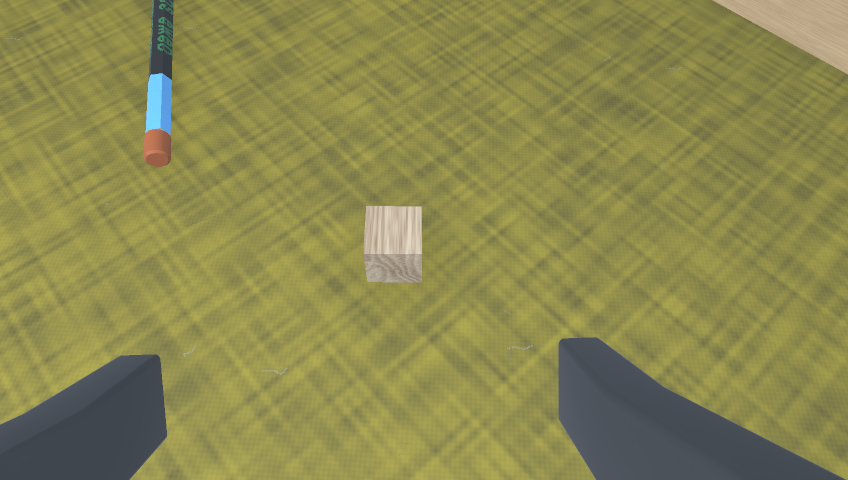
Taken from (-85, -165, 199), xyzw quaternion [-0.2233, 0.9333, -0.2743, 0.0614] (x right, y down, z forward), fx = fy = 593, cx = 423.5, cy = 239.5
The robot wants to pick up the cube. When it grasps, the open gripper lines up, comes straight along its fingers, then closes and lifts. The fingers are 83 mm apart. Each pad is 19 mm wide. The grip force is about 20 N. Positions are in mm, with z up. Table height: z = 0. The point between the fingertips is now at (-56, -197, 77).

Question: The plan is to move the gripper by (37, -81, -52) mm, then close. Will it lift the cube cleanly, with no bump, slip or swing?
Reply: Yes.
